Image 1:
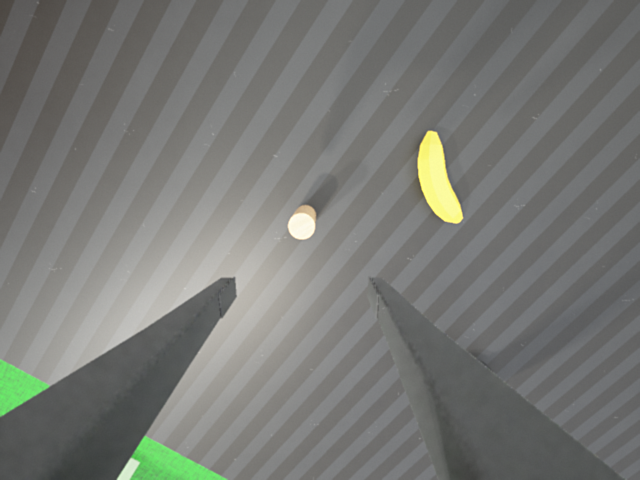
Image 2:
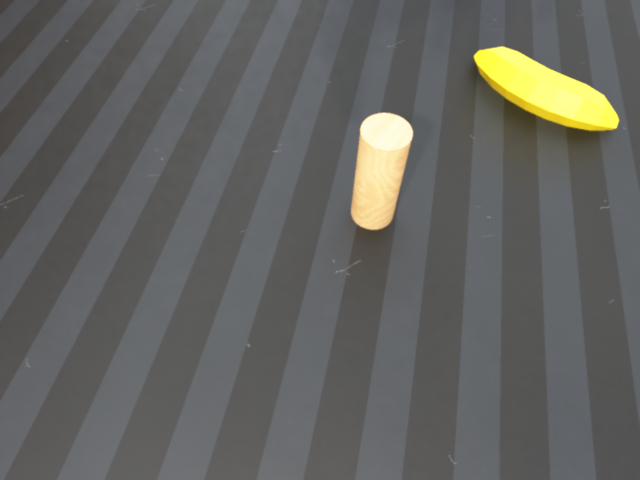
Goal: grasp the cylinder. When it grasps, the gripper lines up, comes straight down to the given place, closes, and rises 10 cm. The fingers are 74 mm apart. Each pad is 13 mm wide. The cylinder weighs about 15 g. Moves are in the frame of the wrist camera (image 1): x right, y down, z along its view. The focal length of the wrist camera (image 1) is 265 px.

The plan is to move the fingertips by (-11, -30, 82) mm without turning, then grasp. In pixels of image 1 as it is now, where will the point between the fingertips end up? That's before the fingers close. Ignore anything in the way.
(295, 235)

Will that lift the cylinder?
No
